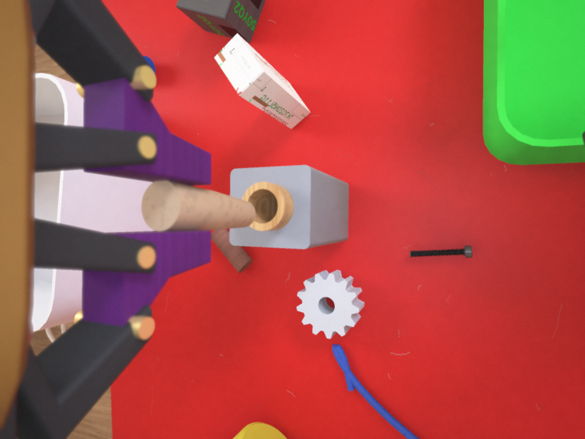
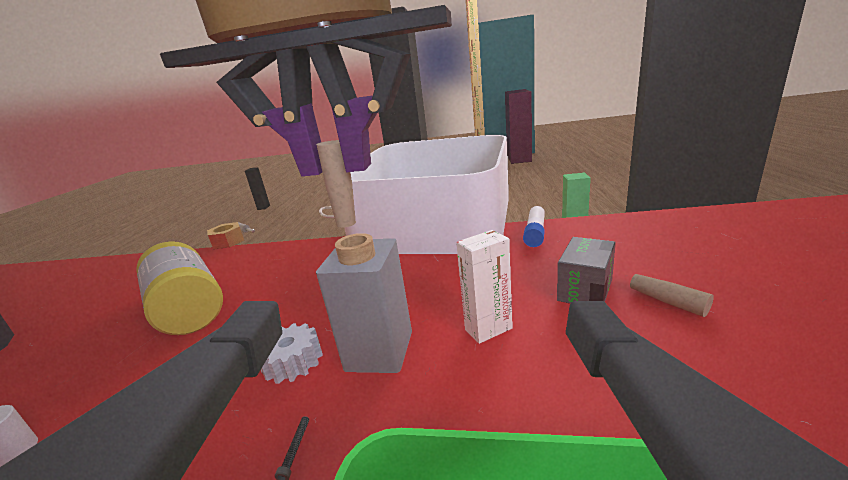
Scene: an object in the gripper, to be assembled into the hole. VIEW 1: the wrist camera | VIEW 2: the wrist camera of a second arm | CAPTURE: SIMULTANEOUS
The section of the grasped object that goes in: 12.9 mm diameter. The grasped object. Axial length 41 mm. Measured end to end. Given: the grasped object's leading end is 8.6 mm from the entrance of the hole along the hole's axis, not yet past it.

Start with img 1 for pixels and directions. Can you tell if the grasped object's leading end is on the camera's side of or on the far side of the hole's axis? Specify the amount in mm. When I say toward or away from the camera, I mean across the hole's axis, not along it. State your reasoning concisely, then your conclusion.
Img 1: tip at (244, 214), hole at (262, 206)
Img 2: tip at (346, 223), hole at (353, 241)
Let g be the gap along the axis, d the offset away from img 1's camera, and s the offset downward in img 1
s ≈ 3.5 mm
In img 1 it looks 6.5 mm out along the axis: 0.47 g + 0.88 d - 0.02 s = 6.5
In img 2 it looks 9.5 mm out along the axis: 0.92 g + 0.34 d + 0.17 s = 9.5
Solving: g = 8.6 mm, d = 2.9 mm
So: far side, 2.9 mm

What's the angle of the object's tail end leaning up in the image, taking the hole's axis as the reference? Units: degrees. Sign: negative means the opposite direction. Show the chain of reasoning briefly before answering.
Tip at (244, 214)
30 mm back along its center line: (189, 208)
If it were straight, that would be at (190, 211)
The difference has a component of 3.2 px up in the image
At about 3.4 px/mm, that's 3.2 / 3.4 = 0.9 mm
Its tail end leans asin(0.9 / 30) = 2° that way, so its tip points down in the image
So: 2
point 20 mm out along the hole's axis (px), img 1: (234, 203)
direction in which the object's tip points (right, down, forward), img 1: [0.41, 0.04, 0.91]
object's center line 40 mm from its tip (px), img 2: (331, 145)
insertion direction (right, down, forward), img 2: [0.13, 0.90, 0.41]
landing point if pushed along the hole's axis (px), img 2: (349, 238)
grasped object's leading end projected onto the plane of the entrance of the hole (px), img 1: (255, 214)

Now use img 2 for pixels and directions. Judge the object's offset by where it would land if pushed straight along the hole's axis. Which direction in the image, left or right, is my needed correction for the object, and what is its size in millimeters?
Right, 1.8 mm

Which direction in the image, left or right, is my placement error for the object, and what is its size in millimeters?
Left, 1.8 mm
